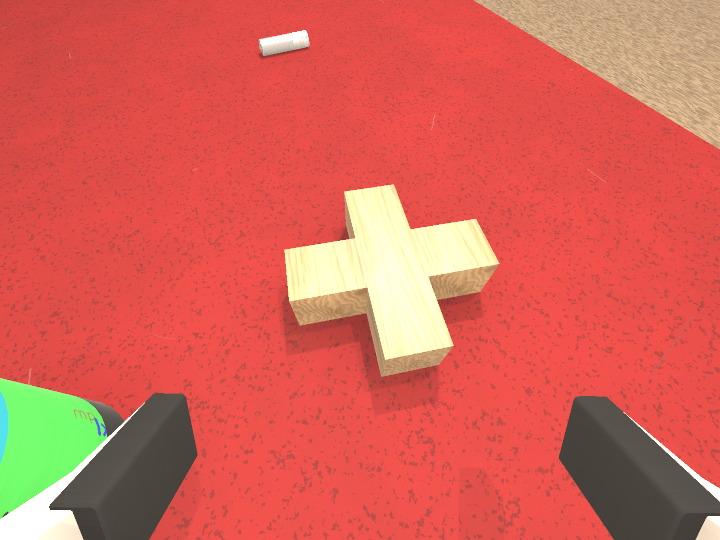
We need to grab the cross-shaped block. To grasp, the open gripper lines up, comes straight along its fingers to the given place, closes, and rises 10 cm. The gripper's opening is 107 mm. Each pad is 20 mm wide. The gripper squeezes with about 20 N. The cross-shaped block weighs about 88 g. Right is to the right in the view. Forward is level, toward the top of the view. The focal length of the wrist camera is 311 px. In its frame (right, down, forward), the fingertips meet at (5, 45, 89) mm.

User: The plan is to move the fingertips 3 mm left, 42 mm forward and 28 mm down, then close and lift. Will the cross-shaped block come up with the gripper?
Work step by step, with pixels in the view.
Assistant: Open fingertips: (242, 325) and (488, 326)
Their height above the table: 28 mm
Way in: clear.
The fingers overlap it by 11 mm from their tips.
Width at the pads: 29 mm
Once gripped, the pads press on it head-on.
Weight: about 88 g
Center of mass: (388, 272)
The pads can hold that.
Answer: Yes

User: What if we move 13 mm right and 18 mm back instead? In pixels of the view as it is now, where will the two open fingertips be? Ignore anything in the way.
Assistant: (224, 504) and (642, 508)

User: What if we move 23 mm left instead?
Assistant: (114, 425) and (485, 428)

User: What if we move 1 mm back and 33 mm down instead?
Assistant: (232, 438) and (517, 440)
